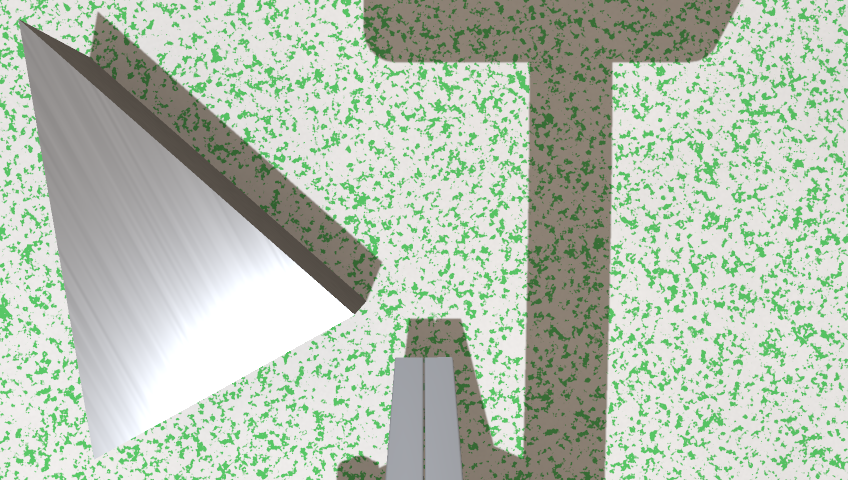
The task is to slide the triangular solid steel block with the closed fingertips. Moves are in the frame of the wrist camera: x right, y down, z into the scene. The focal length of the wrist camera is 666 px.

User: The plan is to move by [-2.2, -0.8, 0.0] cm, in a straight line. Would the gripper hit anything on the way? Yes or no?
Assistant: Yes

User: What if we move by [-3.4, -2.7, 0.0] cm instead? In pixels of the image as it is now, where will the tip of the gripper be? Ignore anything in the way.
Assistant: [243, 231]

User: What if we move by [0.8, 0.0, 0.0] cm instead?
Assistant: [468, 373]
